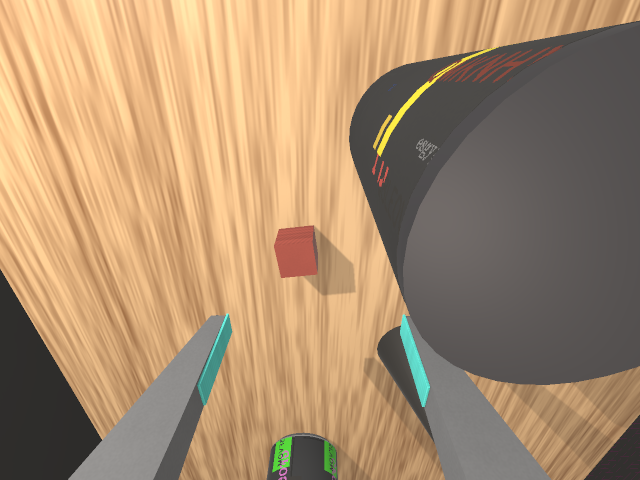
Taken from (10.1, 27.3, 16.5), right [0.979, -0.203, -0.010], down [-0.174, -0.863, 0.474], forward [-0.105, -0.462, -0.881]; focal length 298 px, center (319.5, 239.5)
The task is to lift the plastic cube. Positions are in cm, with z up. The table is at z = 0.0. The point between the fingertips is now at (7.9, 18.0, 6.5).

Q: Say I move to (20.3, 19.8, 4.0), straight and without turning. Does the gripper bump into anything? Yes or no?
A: Yes

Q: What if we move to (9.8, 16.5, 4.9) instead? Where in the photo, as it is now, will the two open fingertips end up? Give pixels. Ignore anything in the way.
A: (283, 316) and (432, 317)

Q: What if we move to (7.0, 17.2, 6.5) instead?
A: (217, 338) and (382, 339)

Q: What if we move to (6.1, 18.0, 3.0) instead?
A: (218, 281) and (354, 281)

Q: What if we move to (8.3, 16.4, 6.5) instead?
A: (250, 346) and (412, 347)
